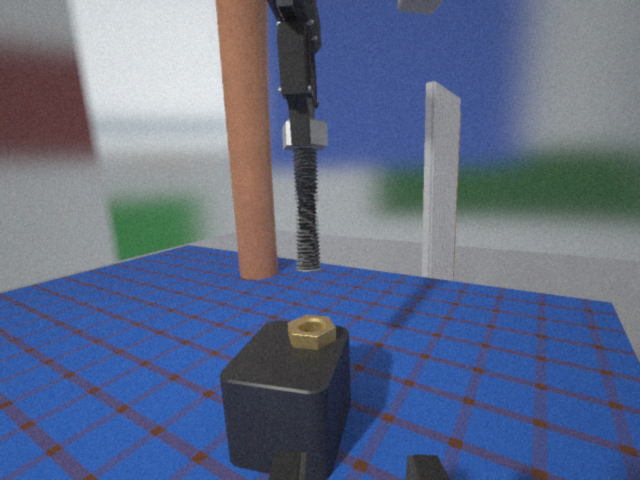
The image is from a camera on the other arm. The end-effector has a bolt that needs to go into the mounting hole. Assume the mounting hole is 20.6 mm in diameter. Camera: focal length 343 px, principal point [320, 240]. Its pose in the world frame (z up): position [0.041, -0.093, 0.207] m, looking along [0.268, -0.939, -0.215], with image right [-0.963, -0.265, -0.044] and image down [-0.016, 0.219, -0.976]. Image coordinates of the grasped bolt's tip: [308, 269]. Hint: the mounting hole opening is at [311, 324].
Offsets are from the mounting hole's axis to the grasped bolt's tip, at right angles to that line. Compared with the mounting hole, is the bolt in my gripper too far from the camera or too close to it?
It's too far from the camera.
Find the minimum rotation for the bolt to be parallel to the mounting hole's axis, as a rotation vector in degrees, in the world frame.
[-8, -1, 0]
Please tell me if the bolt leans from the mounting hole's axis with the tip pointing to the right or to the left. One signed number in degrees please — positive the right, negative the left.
-1
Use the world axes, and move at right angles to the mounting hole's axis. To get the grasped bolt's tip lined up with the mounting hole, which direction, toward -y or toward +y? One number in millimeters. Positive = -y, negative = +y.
-3.2
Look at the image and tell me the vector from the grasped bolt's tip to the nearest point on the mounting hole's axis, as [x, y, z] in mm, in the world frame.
[-0.6, 3.2, 0.0]
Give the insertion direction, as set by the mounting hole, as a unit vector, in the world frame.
[0.00, 0.00, -1.00]
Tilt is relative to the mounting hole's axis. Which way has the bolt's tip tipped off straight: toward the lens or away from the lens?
Toward the lens, by 8°.
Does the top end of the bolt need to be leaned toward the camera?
Yes
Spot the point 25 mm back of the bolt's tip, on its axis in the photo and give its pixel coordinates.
[307, 238]
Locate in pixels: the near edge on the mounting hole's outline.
[311, 330]
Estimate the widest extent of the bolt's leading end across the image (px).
23
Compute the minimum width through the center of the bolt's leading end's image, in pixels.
4
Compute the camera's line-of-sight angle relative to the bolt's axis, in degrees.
80
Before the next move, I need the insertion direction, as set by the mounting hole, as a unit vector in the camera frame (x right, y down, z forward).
[0.04, 0.98, 0.22]
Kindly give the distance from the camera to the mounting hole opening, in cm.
28.7 cm
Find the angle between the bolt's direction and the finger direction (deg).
10
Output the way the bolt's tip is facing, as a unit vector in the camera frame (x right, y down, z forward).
[0.03, 1.00, 0.09]
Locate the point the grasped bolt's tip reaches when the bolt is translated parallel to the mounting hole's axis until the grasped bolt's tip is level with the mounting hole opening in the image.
[311, 322]
